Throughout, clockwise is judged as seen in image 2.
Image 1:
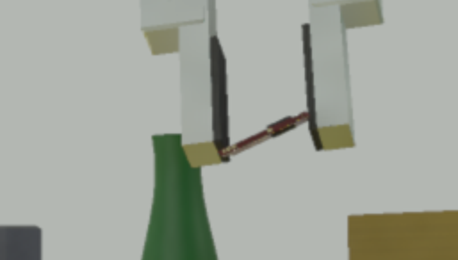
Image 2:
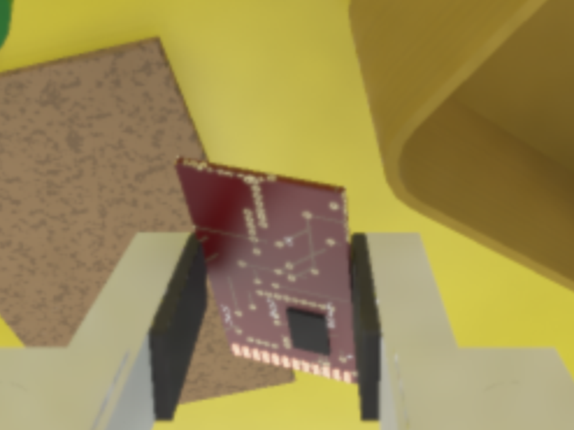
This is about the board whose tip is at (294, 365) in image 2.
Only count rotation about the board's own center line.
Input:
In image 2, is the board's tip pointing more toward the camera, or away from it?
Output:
Away
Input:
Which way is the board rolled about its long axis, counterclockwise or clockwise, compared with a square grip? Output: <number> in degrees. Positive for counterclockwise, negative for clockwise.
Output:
-18
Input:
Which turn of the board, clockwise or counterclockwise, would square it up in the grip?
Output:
Counterclockwise
